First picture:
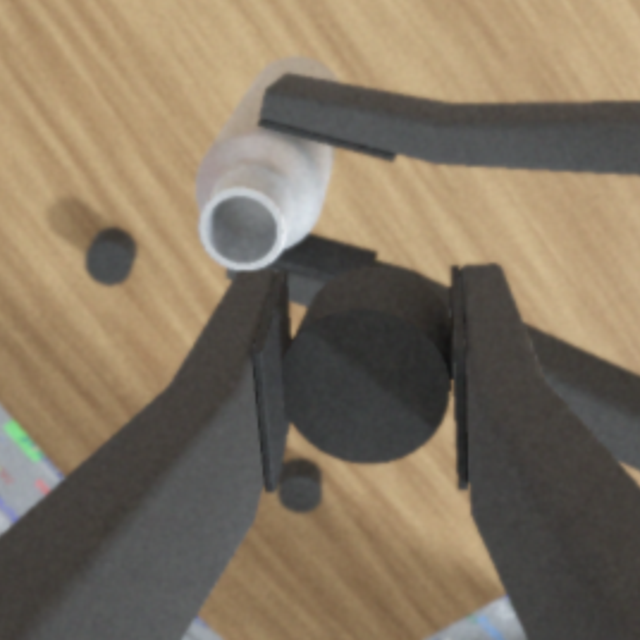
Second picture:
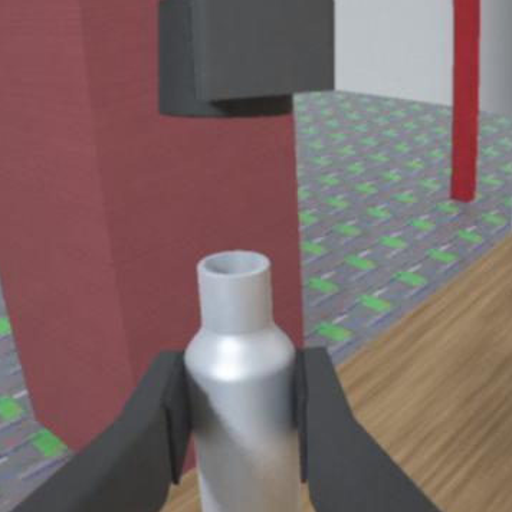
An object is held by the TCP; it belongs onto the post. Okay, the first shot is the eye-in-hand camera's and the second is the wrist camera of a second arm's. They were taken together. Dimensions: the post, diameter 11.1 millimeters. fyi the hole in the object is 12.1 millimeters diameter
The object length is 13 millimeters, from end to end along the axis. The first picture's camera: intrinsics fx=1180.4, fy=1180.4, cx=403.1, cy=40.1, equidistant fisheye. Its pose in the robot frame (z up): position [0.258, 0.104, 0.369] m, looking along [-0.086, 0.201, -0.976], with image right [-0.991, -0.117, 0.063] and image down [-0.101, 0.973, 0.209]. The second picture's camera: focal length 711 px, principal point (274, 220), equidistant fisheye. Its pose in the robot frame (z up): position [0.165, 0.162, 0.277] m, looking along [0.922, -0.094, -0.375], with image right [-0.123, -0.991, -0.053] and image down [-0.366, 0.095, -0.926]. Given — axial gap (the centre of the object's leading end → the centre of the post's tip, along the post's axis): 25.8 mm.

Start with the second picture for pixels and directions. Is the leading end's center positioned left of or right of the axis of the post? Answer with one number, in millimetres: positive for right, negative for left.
0.2

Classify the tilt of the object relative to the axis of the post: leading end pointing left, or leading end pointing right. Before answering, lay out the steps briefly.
Leading end at (225, 112)
10 mm back along its center line: (225, 28)
If it were straight, that would be at (220, 28)
The difference has a component of 5.0 px right
At about 8.54 px/mm, that's 5.0 / 8.54 = 0.6 mm
Its tail end leans asin(0.6 / 10) = 3° that way, so its leading end points left
Answer: left

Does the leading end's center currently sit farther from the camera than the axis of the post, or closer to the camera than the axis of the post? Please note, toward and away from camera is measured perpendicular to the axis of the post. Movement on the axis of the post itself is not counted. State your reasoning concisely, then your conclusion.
The second picture: leading end at (225, 112), post at (233, 262)
The first picture: leading end at (377, 338), post at (241, 230)
Let g be the gap along the axis, d the offset away from the second picture's camera, and s the offset to the right in the second picture
s ≈ 0.2 mm
In the second picture it looks 17.8 mm out along the axis: 0.94 g + 0.35 d = 17.8
In the first picture it looks 17.5 mm across the axis (right is positive): -0.96 d - 0.27 s = 17.5
Solving: g = 25.7 mm, d = -18.3 mm
Answer: closer

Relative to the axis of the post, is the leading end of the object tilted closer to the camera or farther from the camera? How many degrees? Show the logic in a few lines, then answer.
If it were straight, the object would be seen about 82° from end-on
It's seen about 86° from end-on
Its tail end leans 86 - 82 = 4° farther from the camera, so its leading end points closer to the camera
Answer: 4 degrees closer
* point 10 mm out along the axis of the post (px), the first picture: (229, 258)
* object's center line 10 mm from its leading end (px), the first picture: (368, 375)
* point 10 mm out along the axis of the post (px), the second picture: (229, 200)
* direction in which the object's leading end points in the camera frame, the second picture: [-0.01, 0.97, 0.23]
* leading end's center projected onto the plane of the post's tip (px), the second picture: (238, 311)
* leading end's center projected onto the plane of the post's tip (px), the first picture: (385, 252)

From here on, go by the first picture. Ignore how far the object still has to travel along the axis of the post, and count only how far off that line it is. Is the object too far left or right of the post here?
right
